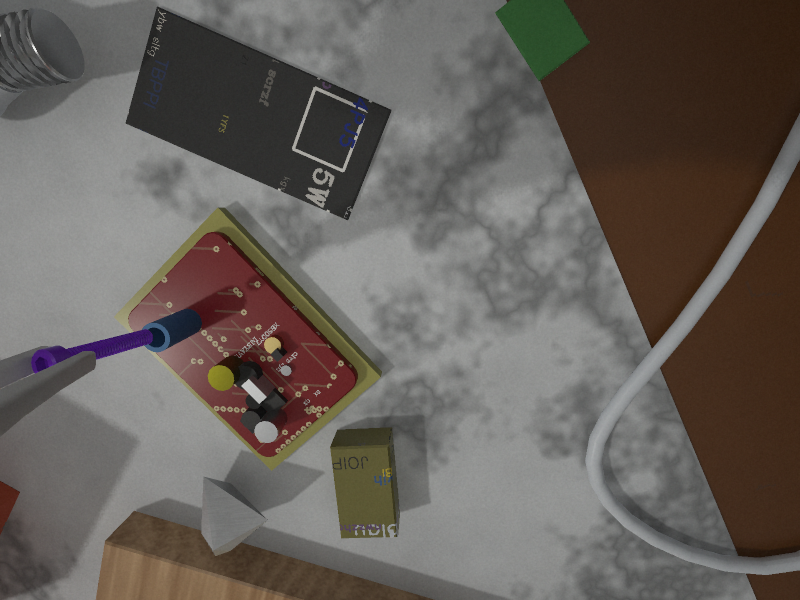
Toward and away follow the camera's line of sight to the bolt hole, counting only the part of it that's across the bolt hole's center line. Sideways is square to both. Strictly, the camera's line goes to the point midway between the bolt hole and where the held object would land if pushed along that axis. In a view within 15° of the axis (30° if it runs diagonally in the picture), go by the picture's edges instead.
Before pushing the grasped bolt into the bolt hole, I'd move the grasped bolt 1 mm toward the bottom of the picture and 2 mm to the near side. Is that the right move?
No. That move goes the wrong way. Tilt the grasped bolt's back end 7° toward the bottom of the picture and 7° to the near side, pivoting on its tip. Move the grasped bolt 1 mm toward the bottom of the picture and 2 mm to the far side. Then slide it straight in.
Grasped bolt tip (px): [146, 336]
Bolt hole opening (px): [155, 337]
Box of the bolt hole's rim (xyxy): [145, 327, 165, 347]
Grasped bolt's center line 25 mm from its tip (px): [44, 364]
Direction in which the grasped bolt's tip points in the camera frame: [0.23, -0.13, 0.96]
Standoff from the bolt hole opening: 5 mm
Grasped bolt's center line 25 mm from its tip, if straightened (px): [64, 374]
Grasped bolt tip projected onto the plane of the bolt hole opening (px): [160, 330]
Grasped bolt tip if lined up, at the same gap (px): [141, 343]
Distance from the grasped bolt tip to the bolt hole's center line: 2 mm
